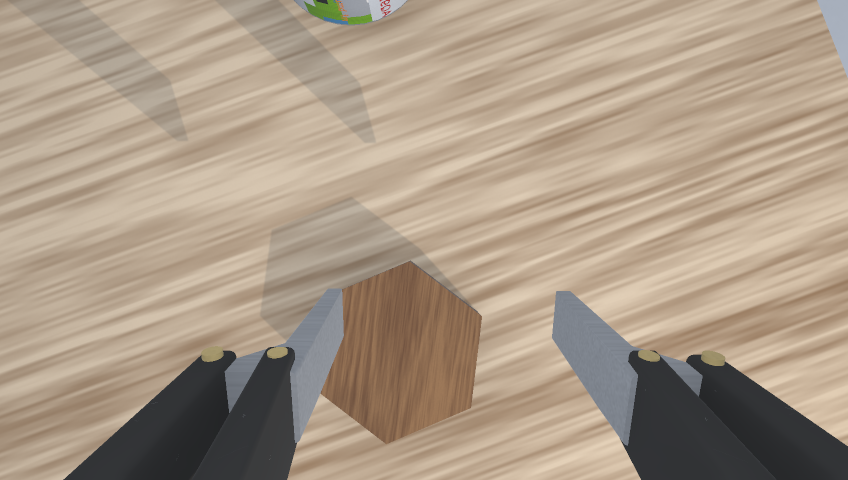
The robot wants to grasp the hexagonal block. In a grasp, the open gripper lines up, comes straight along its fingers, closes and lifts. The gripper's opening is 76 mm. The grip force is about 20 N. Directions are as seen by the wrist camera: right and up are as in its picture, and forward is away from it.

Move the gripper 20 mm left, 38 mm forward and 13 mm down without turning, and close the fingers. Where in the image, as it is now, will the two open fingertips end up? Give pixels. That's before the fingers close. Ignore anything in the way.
(316, 327) and (484, 329)

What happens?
It's held firmly, and lifts cleanly.
